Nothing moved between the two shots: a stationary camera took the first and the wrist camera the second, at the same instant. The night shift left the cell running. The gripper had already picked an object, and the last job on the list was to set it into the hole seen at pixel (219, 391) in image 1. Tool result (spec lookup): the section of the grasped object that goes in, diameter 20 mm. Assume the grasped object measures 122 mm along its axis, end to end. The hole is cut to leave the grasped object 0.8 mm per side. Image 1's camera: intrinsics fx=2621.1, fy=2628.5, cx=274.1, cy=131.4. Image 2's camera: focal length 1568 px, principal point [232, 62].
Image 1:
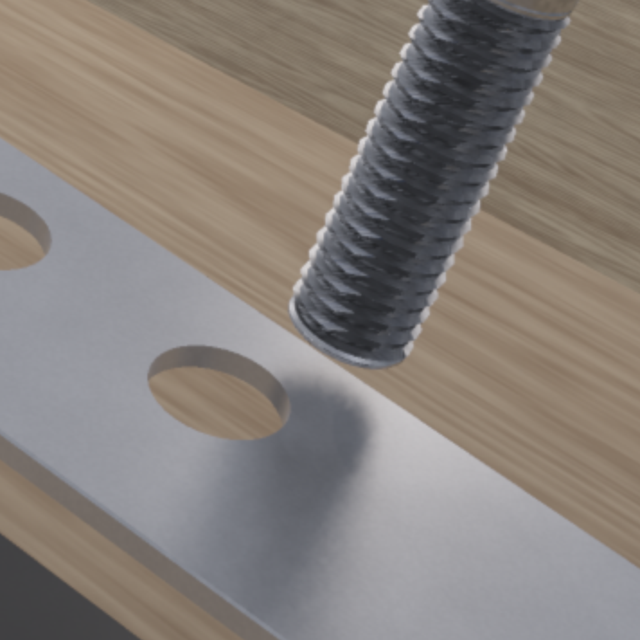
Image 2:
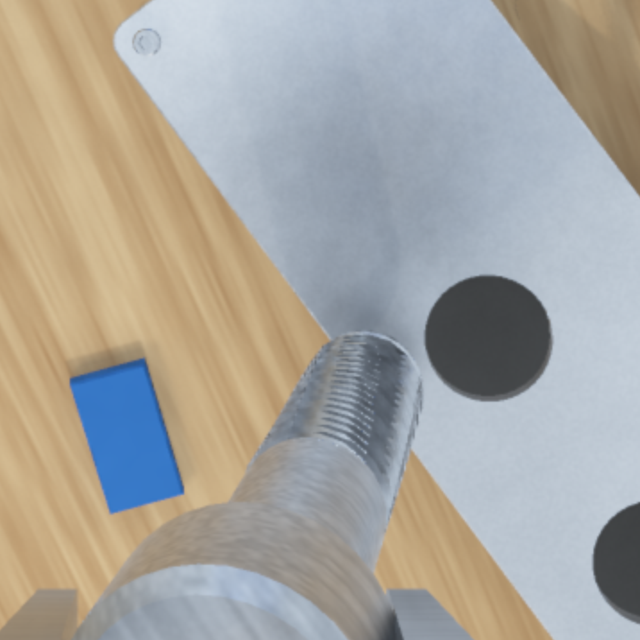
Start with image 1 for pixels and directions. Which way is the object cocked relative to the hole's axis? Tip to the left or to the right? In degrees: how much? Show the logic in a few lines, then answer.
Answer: Tip at [346, 331]
50 mm back along its center line: [479, 48]
If it were straight, that would be at [448, 49]
The difference has a component of 28.9 px to the right
At about 7.15 px/mm, that's 28.9 / 7.15 = 4.0 mm
Its rear end leans asin(4.0 / 50) = 5° that way, so its tip points to the left
Final answer: left, 5°
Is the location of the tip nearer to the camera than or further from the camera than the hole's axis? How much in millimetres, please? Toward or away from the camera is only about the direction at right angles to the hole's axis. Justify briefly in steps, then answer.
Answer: Image 1: tip at [346, 331], hole at [219, 391]
Image 2: tip at [365, 387], hole at [488, 338]
Let g be the gap along the axis, d the offset away from image 1's camera, and s the offset to the right in image 1
s ≈ 14.8 mm
In image 1 it looks 14.5 mm out along the axis: 0.81 g + 0.58 d - 0.01 s = 14.5
In image 2 it looks -21.8 mm across the axis (right is positive): -0.75 d - 0.67 s = -21.8
Solving: g = 6.7 mm, d = 15.8 mm
Final answer: further, 15.8 mm
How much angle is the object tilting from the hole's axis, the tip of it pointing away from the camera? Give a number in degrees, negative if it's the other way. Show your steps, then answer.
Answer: If it were straight, the object would be seen about 57° from end-on
It's seen about 61° from end-on
Its rear end leans 61 - 57 = 4° further from the camera, so its tip points nearer to the camera
Final answer: -4
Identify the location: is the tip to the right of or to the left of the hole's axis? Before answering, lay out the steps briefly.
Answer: Tip at [346, 331], hole at [219, 391]
Gap along the axis ≈ 6.6 mm
Pushed straight in, it lands at [334, 366]
Its miss has a component of 100.1 px to the right
Scale that way ≈ 6.78 px/mm
Offset = 100.1 / 6.78 = 14.8 mm
Final answer: right
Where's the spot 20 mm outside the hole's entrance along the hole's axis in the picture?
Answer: [256, 281]
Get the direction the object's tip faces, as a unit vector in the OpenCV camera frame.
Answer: [-0.36, 0.83, 0.43]
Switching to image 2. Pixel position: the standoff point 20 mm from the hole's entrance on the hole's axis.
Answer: [497, 364]
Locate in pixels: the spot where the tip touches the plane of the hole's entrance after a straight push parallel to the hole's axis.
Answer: [365, 378]
